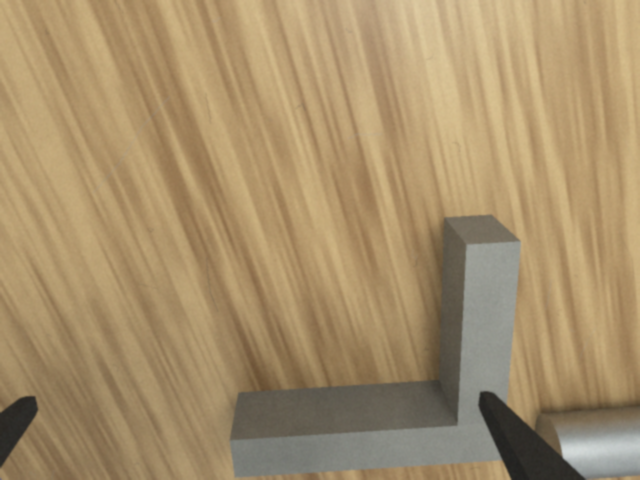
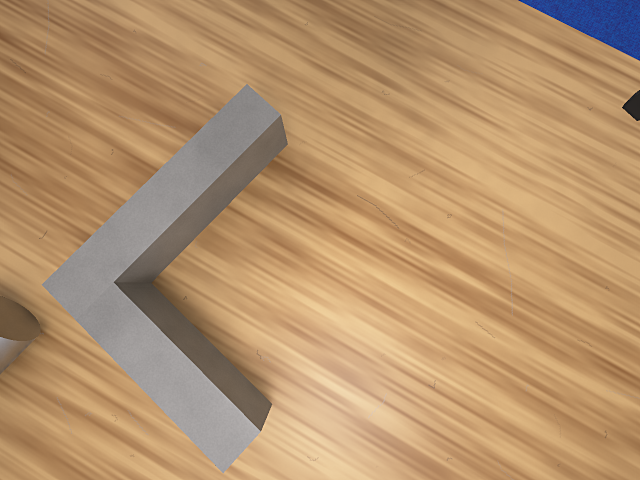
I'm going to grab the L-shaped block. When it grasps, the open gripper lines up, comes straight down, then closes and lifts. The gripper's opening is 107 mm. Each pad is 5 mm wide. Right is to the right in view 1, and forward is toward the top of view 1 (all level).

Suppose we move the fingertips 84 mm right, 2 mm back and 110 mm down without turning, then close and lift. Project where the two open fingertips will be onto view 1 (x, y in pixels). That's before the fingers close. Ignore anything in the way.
(349, 242) and (587, 242)

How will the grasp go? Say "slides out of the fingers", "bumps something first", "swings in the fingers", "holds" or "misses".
holds
